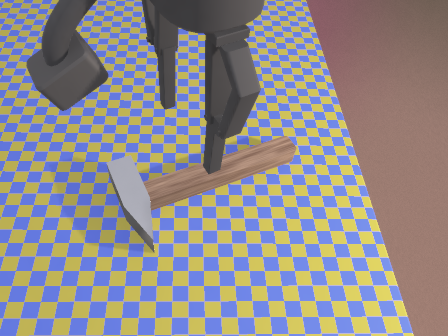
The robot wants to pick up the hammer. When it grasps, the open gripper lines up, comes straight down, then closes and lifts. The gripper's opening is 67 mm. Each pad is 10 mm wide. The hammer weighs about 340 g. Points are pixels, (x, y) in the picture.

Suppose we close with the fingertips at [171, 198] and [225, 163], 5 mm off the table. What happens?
A finger hits the hammer on the way in.
